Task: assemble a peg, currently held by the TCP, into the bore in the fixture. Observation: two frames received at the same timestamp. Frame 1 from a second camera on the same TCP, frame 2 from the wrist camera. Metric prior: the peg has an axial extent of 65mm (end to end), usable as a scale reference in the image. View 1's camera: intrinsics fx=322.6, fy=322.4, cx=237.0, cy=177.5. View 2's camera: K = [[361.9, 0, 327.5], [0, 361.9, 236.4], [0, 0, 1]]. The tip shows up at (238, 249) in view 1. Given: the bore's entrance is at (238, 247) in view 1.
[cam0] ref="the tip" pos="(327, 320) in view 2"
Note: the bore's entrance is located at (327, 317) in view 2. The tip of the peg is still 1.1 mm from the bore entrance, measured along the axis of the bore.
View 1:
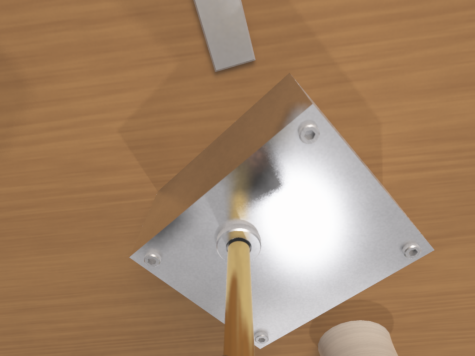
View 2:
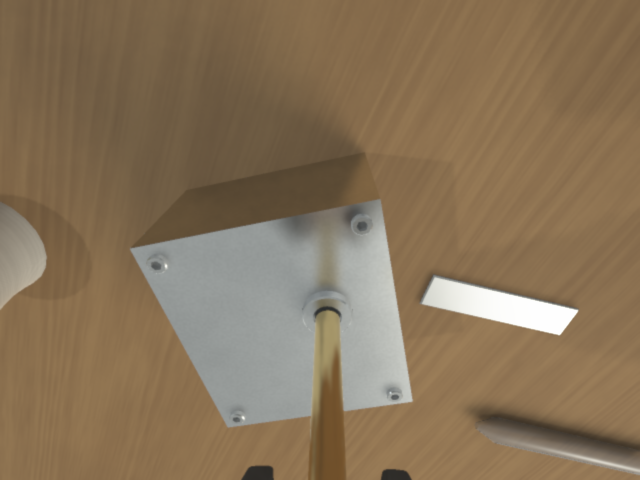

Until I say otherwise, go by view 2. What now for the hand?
It's lined up and straight, so slide it straight in.
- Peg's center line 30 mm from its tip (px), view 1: (239, 338)
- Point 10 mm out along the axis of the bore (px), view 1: (238, 271)
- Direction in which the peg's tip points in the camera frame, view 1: [0.00, -0.47, 0.88]
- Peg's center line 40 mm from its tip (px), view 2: (327, 472)
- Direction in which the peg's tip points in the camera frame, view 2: [0.00, -0.47, 0.88]
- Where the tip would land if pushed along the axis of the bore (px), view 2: (327, 317)
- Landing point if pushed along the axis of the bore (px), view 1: (238, 247)
